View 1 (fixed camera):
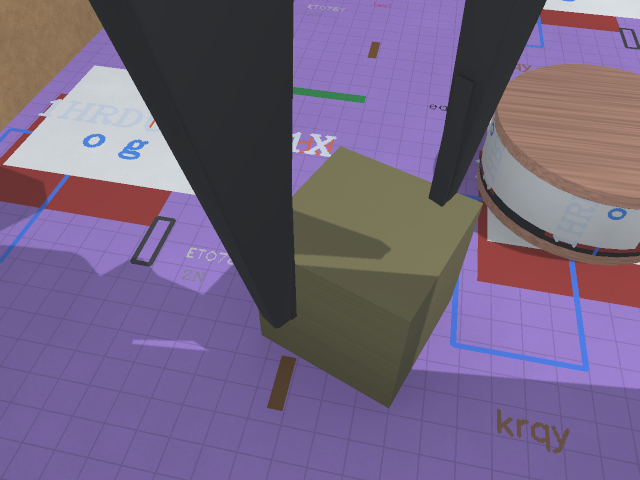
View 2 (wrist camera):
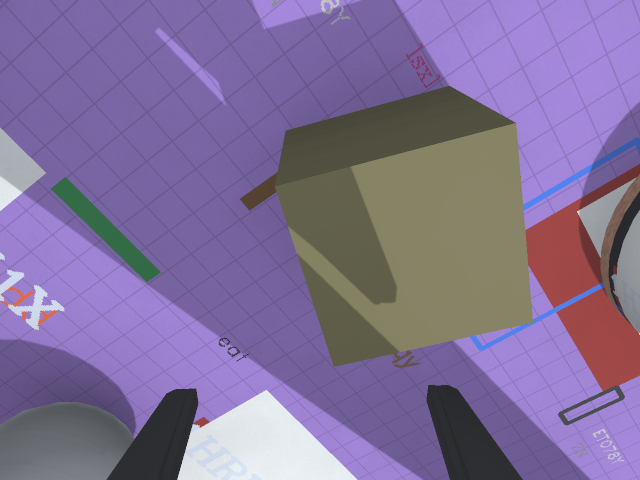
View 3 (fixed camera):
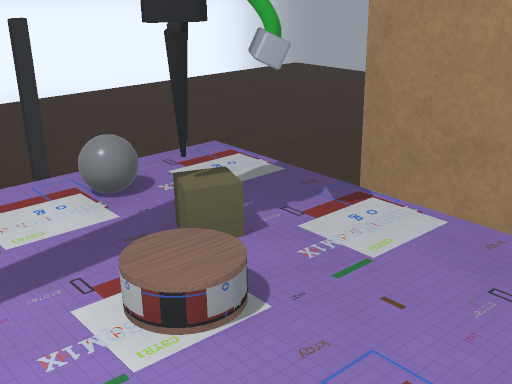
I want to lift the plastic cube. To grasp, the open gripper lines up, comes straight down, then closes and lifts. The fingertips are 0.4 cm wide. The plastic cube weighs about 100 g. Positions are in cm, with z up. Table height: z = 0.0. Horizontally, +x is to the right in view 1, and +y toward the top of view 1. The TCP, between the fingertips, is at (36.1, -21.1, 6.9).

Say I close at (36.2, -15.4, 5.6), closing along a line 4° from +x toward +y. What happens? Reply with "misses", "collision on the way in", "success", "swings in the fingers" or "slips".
misses
